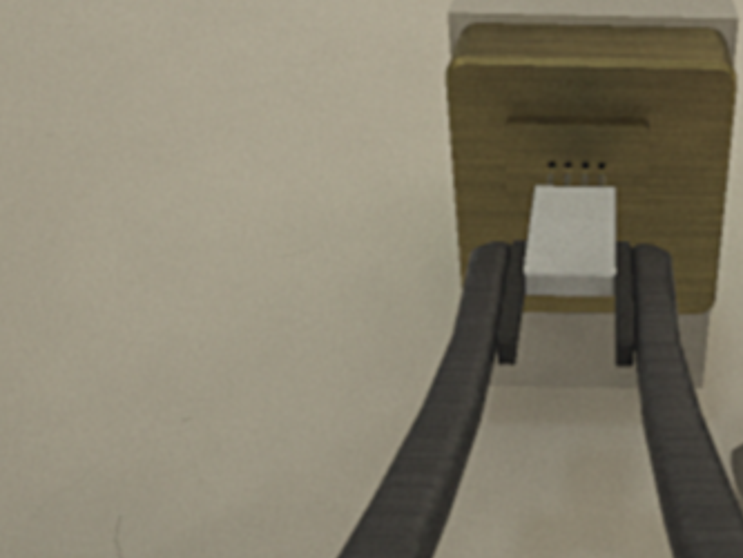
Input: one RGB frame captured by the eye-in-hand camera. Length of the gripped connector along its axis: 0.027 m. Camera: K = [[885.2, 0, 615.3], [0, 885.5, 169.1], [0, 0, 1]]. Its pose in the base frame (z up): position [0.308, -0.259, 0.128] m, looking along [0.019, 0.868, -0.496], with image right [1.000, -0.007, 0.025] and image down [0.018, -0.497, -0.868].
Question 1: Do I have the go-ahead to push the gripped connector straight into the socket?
Yes. It's lined up and straight, so push it straight in.
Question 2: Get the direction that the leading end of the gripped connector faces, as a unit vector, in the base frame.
[0.00, 1.00, 0.00]
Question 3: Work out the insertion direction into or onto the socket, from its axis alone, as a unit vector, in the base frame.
[0.00, 1.00, 0.00]
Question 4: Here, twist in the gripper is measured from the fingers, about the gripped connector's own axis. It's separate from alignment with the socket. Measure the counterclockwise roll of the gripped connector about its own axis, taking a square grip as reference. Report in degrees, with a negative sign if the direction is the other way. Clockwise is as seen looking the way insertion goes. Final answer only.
0
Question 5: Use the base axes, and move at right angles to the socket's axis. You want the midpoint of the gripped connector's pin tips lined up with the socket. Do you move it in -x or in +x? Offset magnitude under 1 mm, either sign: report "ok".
ok
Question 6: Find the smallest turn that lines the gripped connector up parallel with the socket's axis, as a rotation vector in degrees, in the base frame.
[0, 0, 0]
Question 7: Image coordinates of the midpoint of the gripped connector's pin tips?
x=576, y=176
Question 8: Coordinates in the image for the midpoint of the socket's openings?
x=577, y=166
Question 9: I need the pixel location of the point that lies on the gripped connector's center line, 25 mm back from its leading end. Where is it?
x=570, y=277
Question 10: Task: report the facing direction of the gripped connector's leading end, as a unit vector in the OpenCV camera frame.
[-0.01, -0.50, 0.87]
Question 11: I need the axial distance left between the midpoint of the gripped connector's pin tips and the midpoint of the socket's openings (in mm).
3.1 mm
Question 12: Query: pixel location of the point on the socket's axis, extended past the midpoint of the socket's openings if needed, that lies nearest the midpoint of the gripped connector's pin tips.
x=576, y=176
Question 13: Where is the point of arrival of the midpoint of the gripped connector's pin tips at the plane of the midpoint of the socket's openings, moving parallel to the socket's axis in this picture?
x=577, y=166
